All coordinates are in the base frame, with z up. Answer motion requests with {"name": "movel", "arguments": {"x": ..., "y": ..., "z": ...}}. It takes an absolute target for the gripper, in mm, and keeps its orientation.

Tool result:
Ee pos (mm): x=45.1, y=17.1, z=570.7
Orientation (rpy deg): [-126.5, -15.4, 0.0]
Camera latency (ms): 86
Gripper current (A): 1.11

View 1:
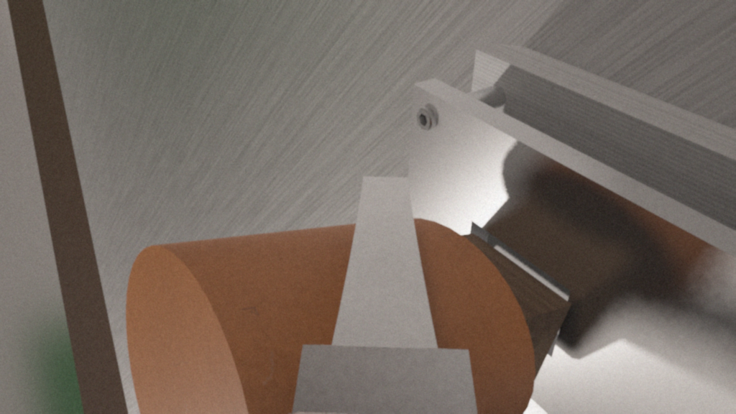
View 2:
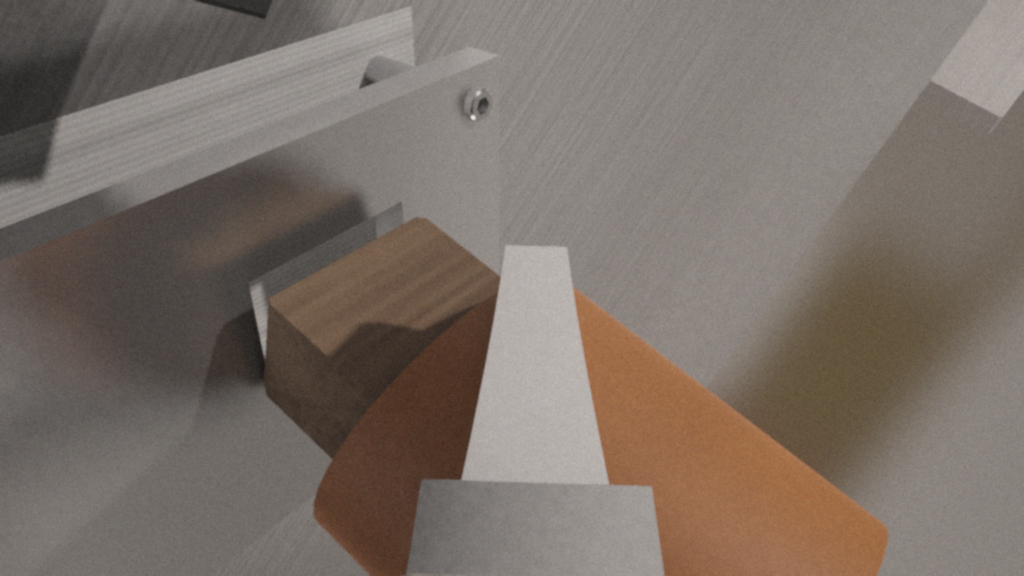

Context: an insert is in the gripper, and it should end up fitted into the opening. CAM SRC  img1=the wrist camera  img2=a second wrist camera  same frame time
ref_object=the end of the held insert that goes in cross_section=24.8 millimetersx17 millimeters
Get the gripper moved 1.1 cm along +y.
{"name": "movel", "arguments": {"x": 45.1, "y": 28.1, "z": 570.7}}

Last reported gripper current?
1.11 A
